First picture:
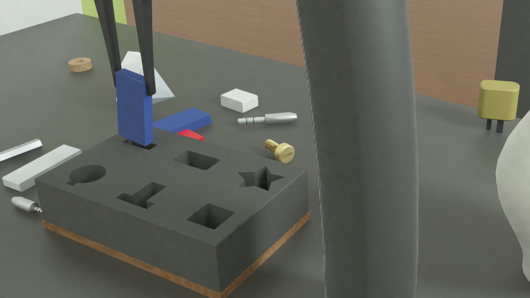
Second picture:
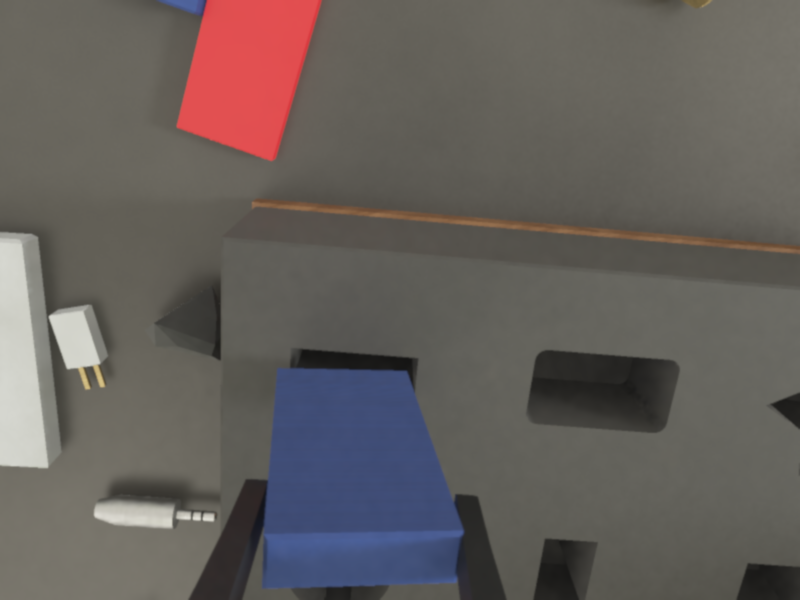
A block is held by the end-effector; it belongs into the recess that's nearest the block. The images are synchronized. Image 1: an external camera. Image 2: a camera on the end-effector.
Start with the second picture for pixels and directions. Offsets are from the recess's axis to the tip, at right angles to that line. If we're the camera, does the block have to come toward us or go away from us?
toward us

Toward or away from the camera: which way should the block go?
Toward the camera

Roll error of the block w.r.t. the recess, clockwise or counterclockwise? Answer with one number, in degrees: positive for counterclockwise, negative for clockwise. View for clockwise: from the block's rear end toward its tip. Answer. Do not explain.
0

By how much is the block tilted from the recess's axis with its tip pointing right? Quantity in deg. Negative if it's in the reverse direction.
-8

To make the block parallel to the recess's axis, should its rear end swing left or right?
Left

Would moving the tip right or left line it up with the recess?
Right
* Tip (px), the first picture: (135, 138)
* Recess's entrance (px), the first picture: (140, 143)
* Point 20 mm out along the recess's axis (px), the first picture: (137, 123)
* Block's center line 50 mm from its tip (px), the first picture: (133, 88)
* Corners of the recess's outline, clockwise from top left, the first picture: (122, 142), (131, 137), (157, 145), (149, 150)
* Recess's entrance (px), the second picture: (353, 372)
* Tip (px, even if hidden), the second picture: (341, 387)
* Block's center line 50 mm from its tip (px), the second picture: (357, 512)
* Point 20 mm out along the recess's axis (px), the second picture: (347, 409)
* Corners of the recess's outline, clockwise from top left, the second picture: (290, 347), (418, 358), (414, 397), (289, 387)
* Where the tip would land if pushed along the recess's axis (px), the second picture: (343, 378)
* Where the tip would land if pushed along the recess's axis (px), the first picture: (136, 143)

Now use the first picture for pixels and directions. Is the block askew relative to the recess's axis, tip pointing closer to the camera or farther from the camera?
Farther

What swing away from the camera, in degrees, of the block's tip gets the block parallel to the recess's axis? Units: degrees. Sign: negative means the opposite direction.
-5
